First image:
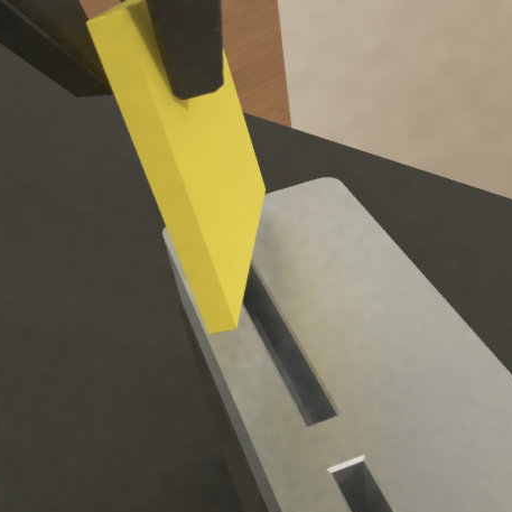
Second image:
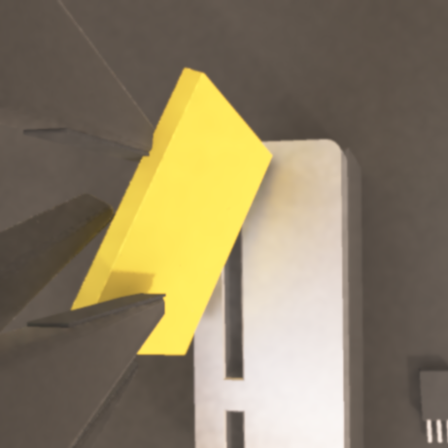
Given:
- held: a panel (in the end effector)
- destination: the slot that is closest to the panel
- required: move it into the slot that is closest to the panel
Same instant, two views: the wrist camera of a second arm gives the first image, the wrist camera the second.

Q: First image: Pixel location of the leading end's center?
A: (242, 249)

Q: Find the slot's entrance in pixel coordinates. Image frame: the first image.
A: (262, 309)

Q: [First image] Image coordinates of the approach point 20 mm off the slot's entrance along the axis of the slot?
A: (243, 205)

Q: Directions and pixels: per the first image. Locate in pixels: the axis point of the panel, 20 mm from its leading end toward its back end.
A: (202, 129)

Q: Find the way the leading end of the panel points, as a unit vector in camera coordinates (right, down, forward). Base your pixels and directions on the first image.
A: [0.26, 0.82, 0.52]

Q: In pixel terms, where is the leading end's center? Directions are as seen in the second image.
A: (222, 250)

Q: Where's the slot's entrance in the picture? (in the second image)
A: (232, 276)

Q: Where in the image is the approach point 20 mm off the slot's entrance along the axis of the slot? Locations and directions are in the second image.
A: (204, 285)

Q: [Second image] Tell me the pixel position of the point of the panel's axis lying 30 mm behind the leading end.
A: (158, 218)

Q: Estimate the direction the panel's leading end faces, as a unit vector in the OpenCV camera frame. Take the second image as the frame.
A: [0.25, 0.22, 0.94]

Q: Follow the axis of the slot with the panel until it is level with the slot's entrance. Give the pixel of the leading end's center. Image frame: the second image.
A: (232, 248)

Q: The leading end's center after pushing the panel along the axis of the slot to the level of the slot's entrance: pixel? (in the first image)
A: (249, 285)

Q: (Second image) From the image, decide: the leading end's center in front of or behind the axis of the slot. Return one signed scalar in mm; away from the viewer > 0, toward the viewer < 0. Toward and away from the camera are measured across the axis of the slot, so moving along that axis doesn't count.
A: -1.6

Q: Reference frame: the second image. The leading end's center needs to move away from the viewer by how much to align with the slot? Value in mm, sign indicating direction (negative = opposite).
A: 1.6

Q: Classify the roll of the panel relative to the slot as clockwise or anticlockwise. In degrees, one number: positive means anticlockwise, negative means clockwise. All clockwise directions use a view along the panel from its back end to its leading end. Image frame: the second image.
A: -21

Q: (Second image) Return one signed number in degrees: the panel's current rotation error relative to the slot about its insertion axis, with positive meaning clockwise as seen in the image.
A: 21

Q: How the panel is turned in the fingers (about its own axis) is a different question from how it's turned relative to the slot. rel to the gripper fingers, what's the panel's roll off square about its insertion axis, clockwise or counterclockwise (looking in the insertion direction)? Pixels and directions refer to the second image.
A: clockwise

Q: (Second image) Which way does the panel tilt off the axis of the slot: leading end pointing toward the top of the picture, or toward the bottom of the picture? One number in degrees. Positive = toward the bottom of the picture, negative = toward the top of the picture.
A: 14

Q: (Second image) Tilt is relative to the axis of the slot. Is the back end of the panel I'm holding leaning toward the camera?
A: No.
